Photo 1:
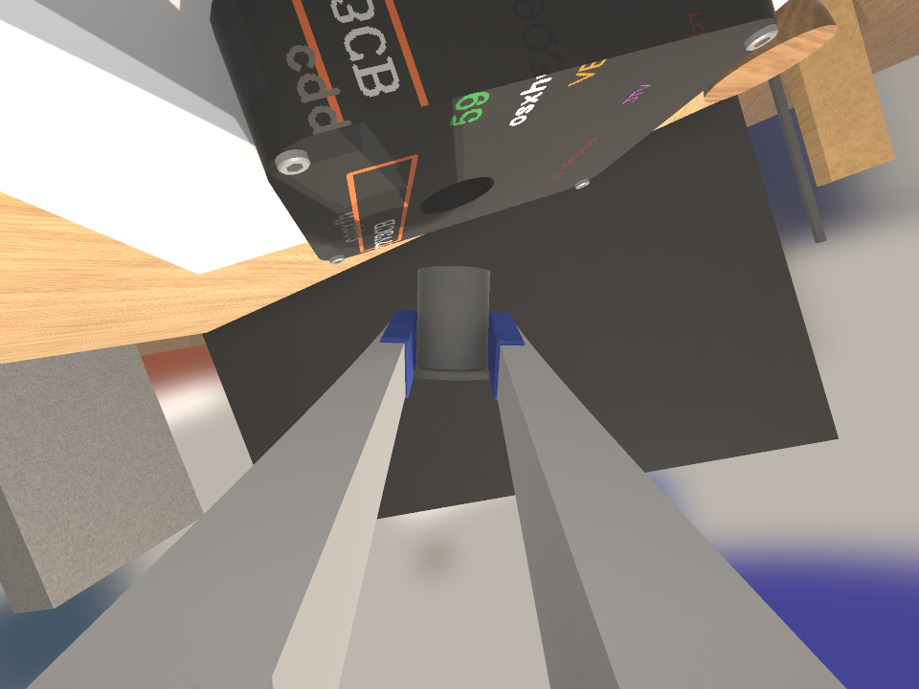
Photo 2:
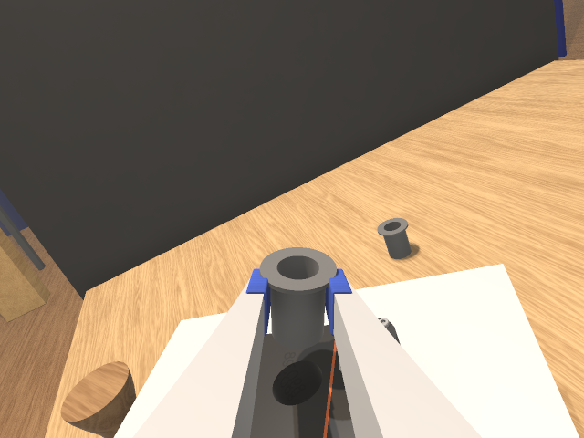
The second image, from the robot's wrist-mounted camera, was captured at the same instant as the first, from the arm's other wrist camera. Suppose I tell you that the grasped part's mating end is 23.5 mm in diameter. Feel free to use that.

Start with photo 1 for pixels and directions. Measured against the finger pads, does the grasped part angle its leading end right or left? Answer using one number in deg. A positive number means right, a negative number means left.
0
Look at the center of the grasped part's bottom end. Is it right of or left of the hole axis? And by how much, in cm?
0.8 cm left
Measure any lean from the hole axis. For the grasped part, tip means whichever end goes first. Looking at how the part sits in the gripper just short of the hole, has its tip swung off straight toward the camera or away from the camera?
Its tip has swung 2° away from the camera.
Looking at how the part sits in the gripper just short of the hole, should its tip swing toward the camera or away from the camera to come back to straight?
Its tip should swing 2° toward the camera.
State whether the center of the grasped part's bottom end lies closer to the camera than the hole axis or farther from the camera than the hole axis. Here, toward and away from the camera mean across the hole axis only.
Farther
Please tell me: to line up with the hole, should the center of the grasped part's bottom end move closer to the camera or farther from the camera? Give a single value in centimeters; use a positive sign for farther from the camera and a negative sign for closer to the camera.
-1.0
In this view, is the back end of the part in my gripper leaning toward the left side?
Yes
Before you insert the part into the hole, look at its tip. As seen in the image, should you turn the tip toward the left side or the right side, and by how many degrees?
The left side, 20 degrees
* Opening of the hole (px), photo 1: x=456, y=196
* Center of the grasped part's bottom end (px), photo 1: x=453, y=271
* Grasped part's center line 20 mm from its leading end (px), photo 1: x=452, y=332
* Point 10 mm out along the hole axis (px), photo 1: x=467, y=228
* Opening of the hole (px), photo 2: x=297, y=381
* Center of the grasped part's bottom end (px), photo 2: x=297, y=329
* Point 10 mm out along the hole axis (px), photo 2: x=289, y=366
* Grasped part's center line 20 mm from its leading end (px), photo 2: x=297, y=294
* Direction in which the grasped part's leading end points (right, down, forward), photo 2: [0.00, 0.89, 0.46]
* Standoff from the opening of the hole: 1.9 cm
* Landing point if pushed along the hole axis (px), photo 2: x=311, y=359
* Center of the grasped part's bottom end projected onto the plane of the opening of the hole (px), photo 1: x=434, y=214
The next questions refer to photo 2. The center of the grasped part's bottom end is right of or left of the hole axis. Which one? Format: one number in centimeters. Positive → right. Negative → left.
1.1
